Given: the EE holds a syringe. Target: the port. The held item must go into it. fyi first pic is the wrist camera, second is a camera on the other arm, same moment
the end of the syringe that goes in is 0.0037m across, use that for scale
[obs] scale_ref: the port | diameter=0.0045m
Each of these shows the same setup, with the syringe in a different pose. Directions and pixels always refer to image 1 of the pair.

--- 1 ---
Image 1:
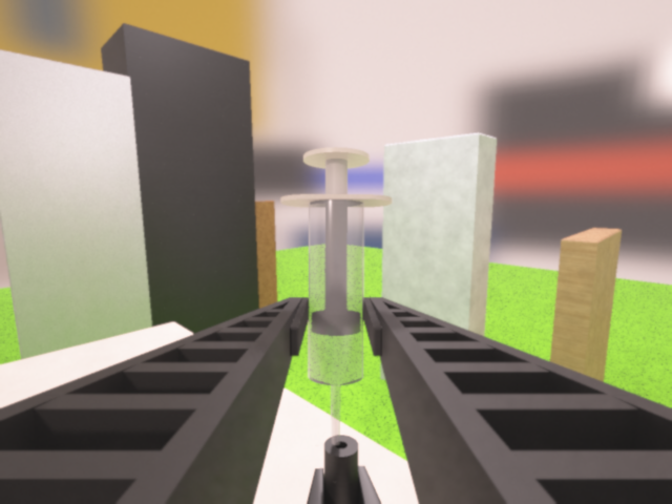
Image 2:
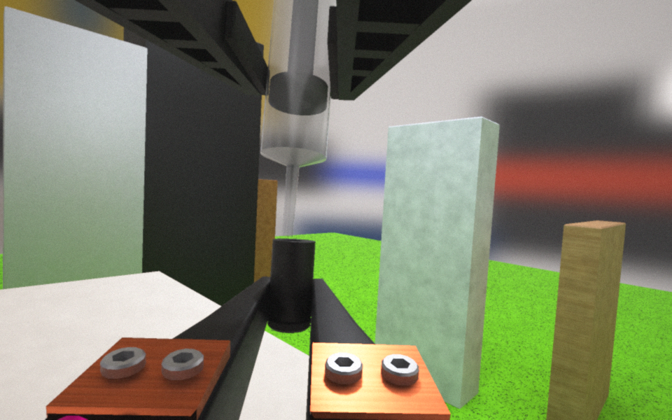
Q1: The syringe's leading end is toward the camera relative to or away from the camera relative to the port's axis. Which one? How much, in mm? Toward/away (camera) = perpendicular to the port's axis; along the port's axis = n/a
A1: 0 mm
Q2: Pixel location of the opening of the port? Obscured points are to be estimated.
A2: (341, 445)

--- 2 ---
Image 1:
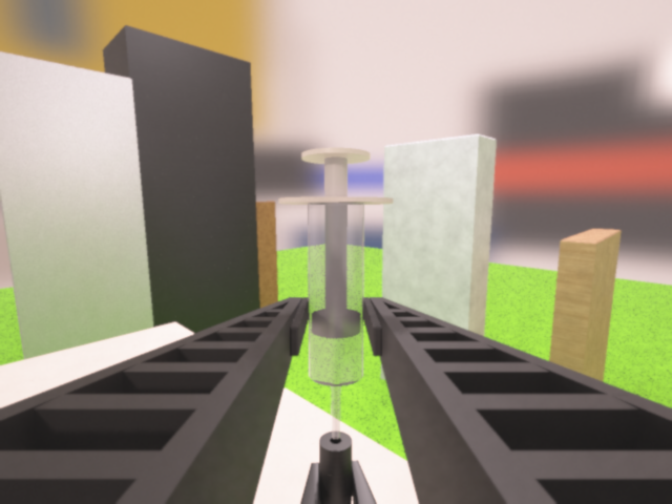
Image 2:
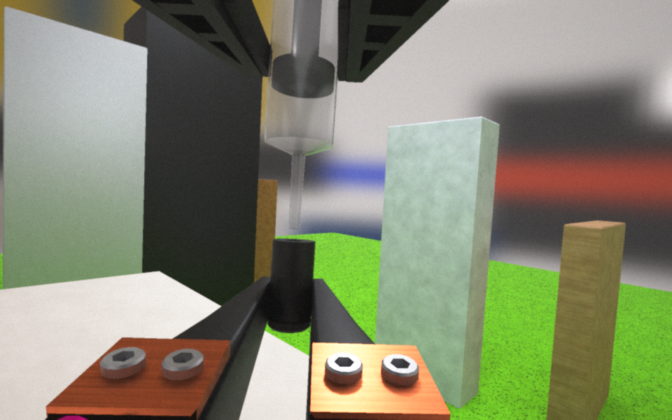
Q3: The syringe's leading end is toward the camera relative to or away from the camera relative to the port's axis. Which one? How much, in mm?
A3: Toward, 3 mm
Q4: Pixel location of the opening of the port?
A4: (335, 440)

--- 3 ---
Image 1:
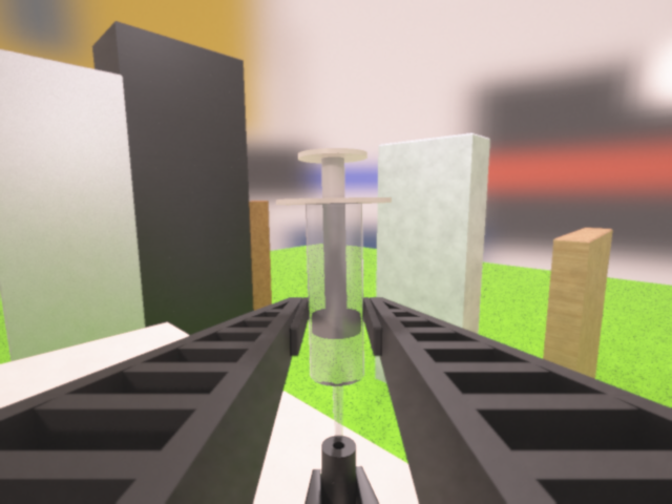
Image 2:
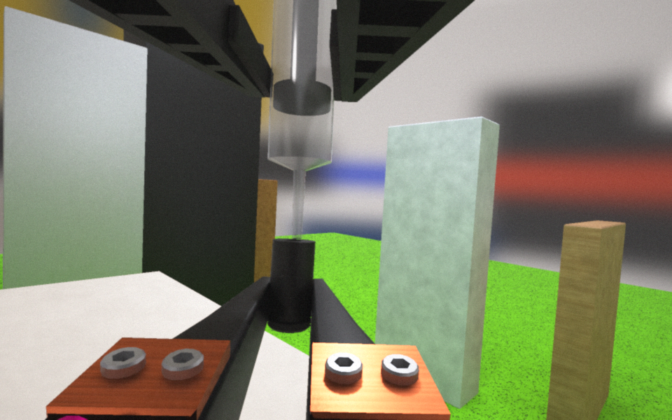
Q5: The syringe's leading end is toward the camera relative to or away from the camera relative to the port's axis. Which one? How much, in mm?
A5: Away, 6 mm
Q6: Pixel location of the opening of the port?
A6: (338, 445)

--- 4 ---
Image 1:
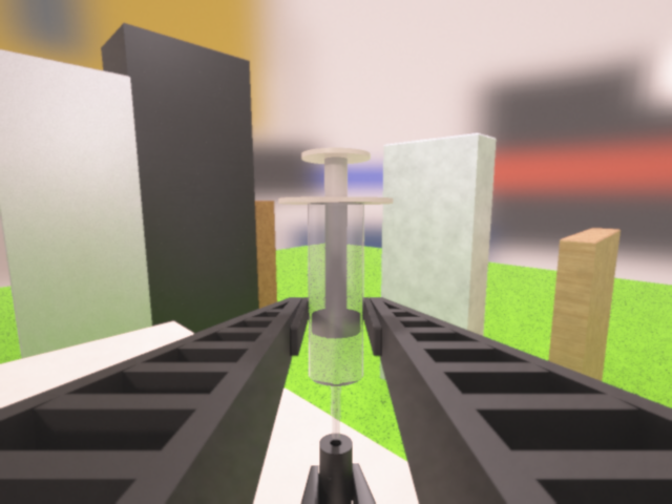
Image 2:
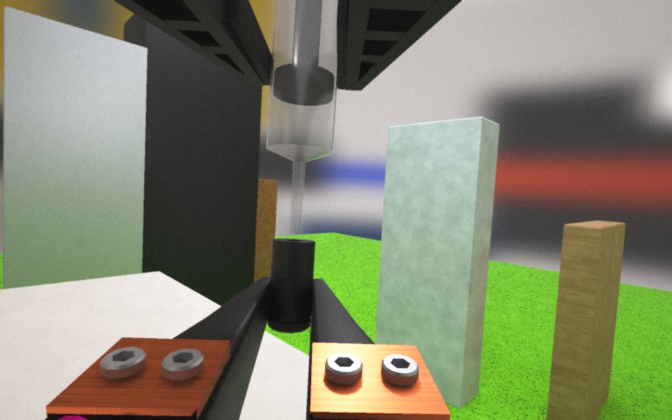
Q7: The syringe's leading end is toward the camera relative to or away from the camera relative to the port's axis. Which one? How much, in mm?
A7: 0 mm
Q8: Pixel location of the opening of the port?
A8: (335, 442)
